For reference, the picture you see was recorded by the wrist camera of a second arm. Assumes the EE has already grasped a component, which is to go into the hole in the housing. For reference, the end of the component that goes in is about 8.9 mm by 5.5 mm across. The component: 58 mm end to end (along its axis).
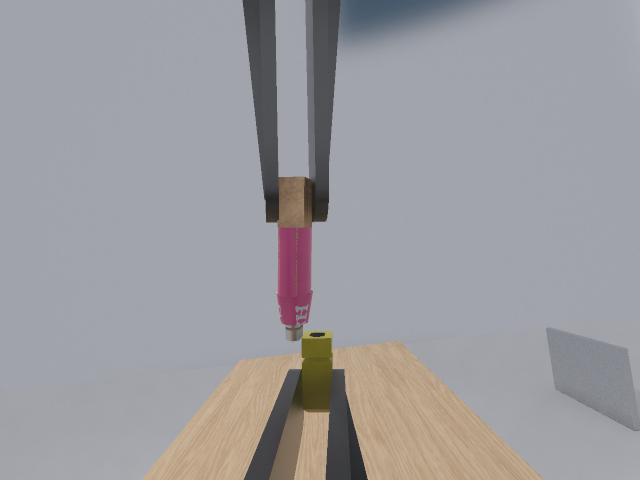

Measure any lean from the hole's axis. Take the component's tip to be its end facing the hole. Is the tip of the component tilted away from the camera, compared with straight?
Yes

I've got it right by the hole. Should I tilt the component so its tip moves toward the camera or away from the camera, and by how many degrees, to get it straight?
Tip toward the camera, 6.8°

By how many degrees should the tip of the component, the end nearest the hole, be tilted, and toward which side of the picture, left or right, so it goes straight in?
1.9° to the right

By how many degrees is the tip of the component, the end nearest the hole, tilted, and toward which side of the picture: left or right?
1.9° to the left

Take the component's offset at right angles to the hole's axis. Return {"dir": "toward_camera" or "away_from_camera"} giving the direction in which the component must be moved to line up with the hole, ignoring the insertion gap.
{"dir": "away_from_camera"}

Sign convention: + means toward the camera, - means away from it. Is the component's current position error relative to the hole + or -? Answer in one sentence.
The error is +.

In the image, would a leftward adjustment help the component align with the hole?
No

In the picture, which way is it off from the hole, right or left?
left

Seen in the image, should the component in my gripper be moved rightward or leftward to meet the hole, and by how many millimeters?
Rightward, 8.8 mm
